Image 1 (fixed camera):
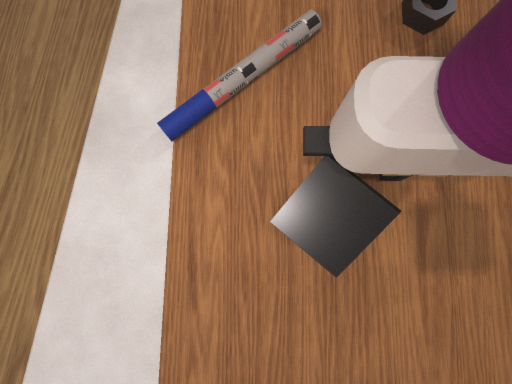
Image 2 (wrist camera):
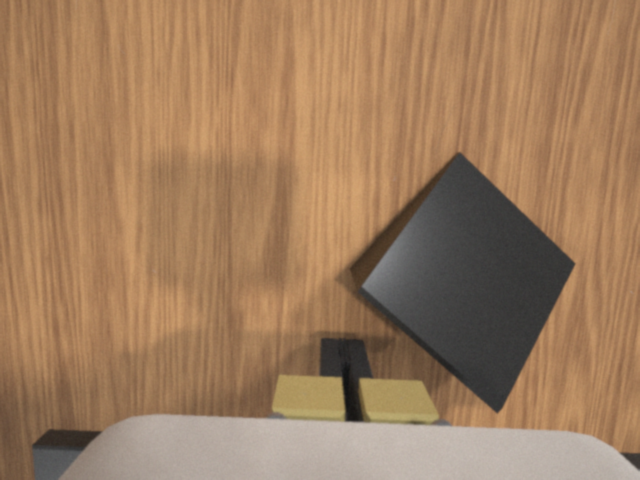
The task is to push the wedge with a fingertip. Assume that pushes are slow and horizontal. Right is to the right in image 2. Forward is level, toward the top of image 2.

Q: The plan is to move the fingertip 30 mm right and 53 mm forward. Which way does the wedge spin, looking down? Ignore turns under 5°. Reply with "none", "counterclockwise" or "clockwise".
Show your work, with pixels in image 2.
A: The push goes from (340, 364) to (433, 216).
In image 2, it goes mostly up.
The center of mass is at (454, 287).
The push's line passes left of the center of mass.
Pushing up, left of the center of mass, turns it clockwise.
Answer: clockwise
